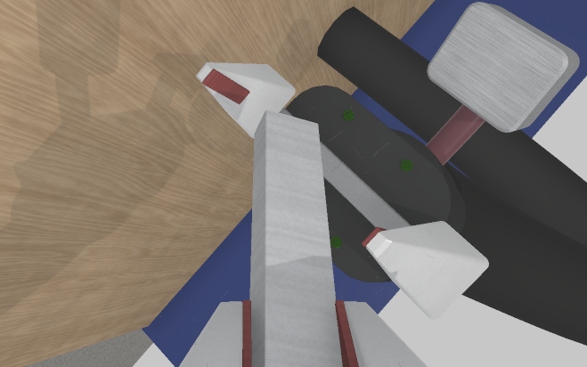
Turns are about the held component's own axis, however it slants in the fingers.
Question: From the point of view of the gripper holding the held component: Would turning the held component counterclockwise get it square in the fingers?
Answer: yes

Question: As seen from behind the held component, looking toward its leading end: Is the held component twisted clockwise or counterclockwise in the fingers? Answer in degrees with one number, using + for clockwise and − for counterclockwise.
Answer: 18.8

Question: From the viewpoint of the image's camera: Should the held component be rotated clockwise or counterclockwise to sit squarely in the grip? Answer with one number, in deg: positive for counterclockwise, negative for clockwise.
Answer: 18.8
